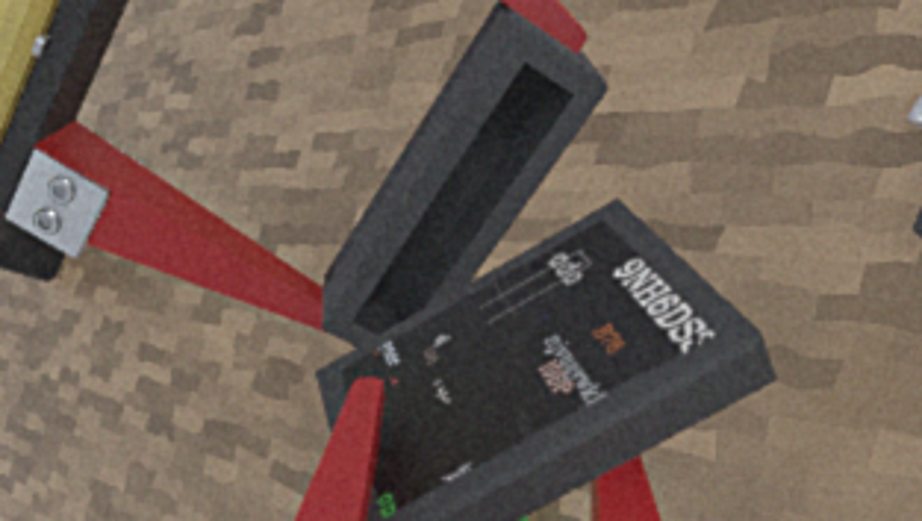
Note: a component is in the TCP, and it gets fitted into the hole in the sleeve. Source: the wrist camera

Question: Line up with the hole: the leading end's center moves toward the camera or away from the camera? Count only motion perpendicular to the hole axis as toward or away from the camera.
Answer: Toward
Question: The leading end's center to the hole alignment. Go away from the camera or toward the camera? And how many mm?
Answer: 3.2 mm toward
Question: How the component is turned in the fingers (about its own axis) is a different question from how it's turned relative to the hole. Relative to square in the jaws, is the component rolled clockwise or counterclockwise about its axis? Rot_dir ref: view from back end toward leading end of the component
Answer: Counterclockwise
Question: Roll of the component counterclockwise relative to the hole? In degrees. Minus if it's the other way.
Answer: -30
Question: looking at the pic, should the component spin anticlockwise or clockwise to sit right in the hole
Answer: anticlockwise
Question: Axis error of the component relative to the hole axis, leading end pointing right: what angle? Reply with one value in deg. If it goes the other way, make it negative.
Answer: -9
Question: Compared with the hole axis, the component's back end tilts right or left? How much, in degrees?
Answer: 9 degrees right
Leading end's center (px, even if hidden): [472, 302]
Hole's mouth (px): [456, 215]
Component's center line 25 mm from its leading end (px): [513, 372]
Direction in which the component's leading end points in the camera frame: [-0.20, -0.54, 0.82]
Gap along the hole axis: 31.7 mm
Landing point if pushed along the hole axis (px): [455, 231]
